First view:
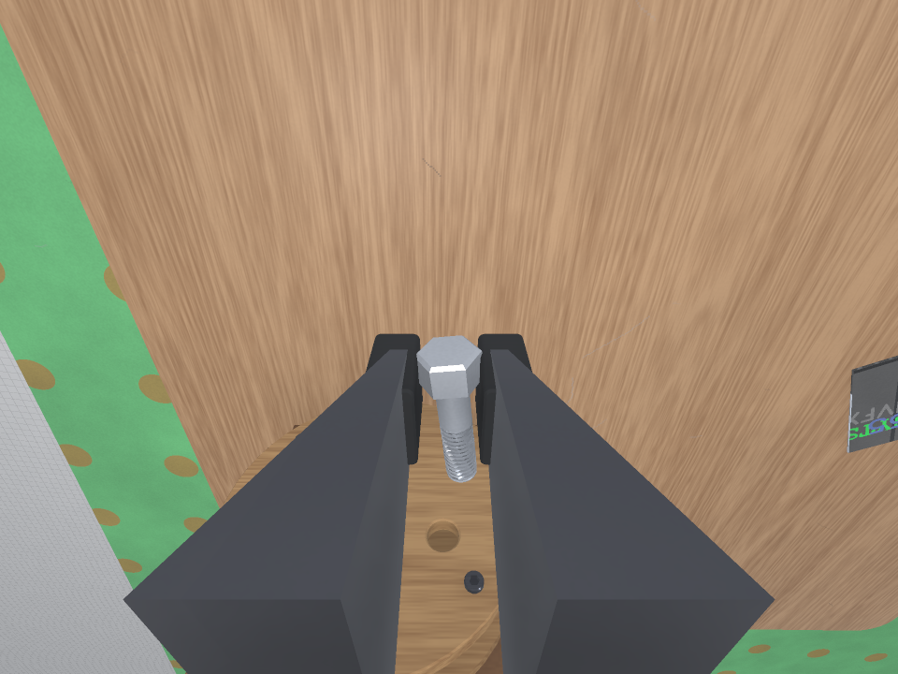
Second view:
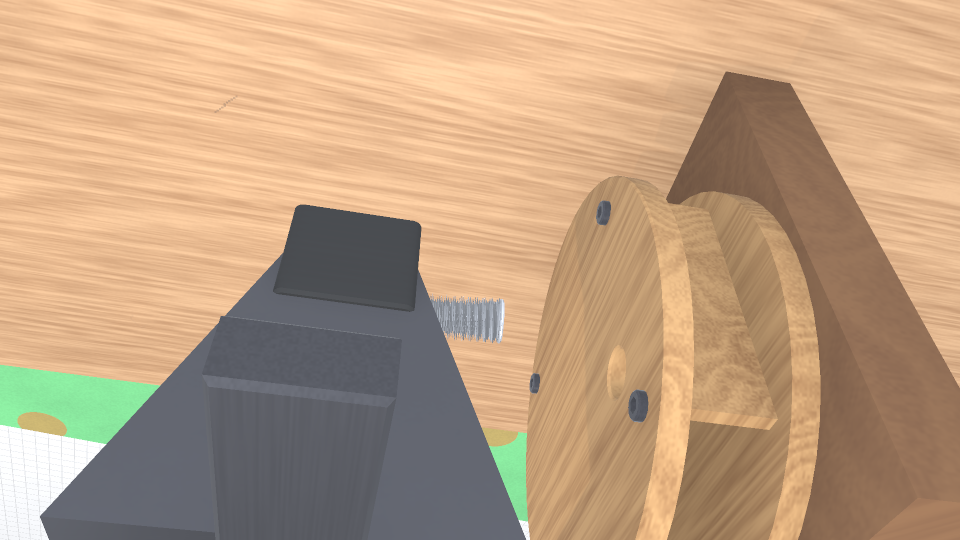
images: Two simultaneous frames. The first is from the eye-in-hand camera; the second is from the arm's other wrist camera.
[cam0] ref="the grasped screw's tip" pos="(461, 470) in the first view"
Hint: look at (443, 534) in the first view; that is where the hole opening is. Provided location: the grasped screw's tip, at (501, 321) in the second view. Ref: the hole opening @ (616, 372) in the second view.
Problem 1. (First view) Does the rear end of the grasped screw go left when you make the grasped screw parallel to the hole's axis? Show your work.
Tip at (461, 470)
30 mm back along its center line: (450, 378)
If it were straight, that would be at (464, 378)
The difference has a component of 13.5 px left
At about 4.59 px/mm, that's 13.5 / 4.59 = 2.9 mm
Its rear end leans asin(2.9 / 30) = 6° that way, so its tip points right
Final answer: no

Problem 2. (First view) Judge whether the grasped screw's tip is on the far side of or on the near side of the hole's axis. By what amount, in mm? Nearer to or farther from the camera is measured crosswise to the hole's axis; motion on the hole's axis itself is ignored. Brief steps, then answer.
The first view: tip at (461, 470), hole at (443, 534)
The second view: tip at (501, 321), hole at (616, 372)
Let g be the gap along the axis, d the offset away from the first view's camera, and s the offset to the right in the first view
s ≈ 4.9 mm
In the first view it looks 14.7 mm out along the axis: 0.52 g + 0.85 d - 0.03 s = 14.7
In the second view it looks 20.2 mm out along the axis: 0.95 g + 0.2 d - 0.25 s = 20.2
Solving: g = 21.7 mm, d = 4.2 mm
Final answer: far side, 4.2 mm

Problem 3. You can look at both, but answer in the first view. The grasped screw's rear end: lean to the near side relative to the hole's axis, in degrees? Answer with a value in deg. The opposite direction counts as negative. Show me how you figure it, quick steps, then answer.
If it were straight, the grasped screw would be seen about 39° from end-on
It's seen about 40° from end-on
Its rear end leans 40 - 39 = 1° to the far side, so its tip points to the near side
Final answer: -1
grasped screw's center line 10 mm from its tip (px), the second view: (444, 316)
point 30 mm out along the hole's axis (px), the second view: (449, 351)
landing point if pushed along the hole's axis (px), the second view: (622, 337)
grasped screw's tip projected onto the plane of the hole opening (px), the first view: (460, 521)

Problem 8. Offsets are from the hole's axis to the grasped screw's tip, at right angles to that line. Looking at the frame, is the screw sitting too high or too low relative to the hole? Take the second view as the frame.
Too high
